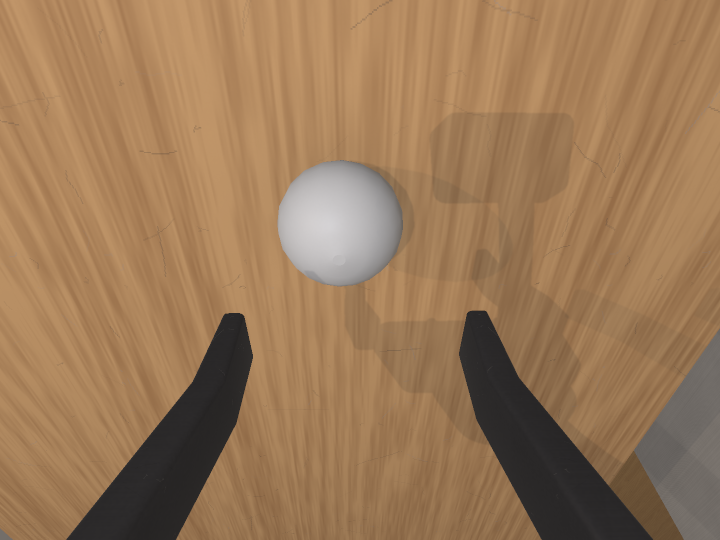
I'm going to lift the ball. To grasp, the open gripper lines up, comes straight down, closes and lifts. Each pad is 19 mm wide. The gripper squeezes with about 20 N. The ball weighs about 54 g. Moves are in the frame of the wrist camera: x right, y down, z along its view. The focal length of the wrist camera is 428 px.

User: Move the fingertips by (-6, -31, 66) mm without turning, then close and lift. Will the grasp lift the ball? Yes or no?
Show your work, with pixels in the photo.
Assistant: Open fingertips: (273, 244) and (413, 242)
Their height above the table: 34 mm
Way in: clear.
The fingers overlap it by 22 mm from their tips.
Width at the pads: 53 mm
Once gripped, the pads press on it about 10° from head-on.
Weight: about 54 g
Center of mass: (340, 224), 7 mm horizontally from the middle of where it's gripped
The pads can hold that.
Answer: Yes

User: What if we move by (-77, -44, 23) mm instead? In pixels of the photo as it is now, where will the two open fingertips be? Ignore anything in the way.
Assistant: (46, 201) and (227, 200)

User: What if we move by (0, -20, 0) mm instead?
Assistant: (249, 269) and (462, 267)
